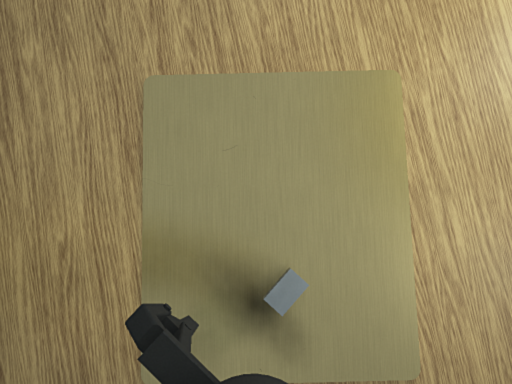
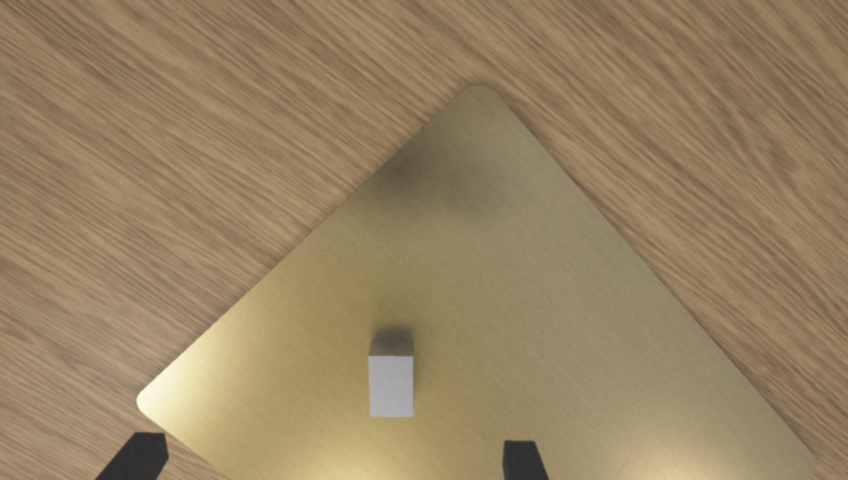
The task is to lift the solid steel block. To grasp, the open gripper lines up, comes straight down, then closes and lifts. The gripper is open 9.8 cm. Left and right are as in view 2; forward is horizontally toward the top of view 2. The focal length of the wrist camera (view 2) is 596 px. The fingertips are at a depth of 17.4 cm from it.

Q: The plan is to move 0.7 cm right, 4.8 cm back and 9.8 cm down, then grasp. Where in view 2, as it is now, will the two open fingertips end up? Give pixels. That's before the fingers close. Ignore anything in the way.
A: (283, 384) and (490, 389)

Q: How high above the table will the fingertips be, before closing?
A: 1.8 cm

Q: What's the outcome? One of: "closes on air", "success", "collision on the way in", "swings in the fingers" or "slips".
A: closes on air
